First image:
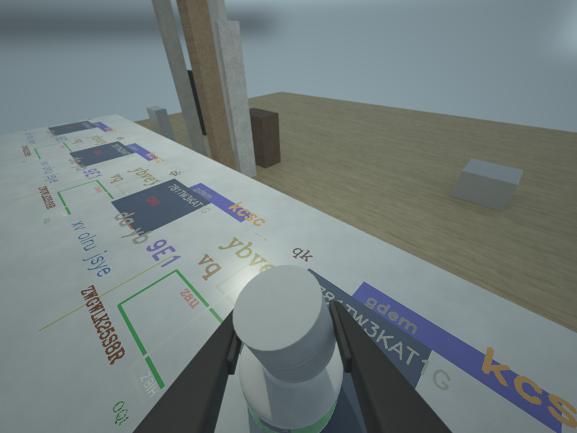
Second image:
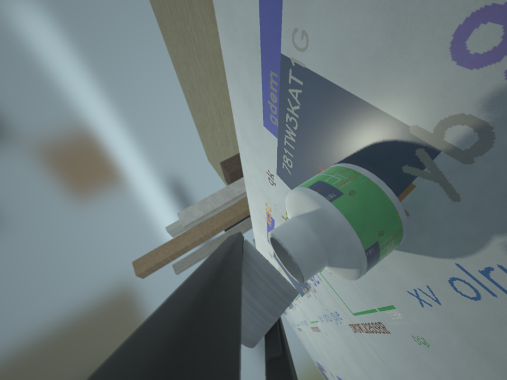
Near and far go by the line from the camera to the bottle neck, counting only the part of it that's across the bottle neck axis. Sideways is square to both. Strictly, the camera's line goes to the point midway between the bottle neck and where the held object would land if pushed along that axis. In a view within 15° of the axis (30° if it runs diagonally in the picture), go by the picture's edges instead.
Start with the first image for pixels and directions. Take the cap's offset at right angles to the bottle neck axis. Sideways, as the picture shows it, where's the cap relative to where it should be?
Too far right
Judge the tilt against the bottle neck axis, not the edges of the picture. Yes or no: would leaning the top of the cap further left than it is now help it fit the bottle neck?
no
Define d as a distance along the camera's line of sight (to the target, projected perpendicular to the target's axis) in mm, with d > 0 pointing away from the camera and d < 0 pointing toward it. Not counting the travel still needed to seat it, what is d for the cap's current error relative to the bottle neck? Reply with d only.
-3.6
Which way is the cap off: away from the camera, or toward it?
toward
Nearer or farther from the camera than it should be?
nearer
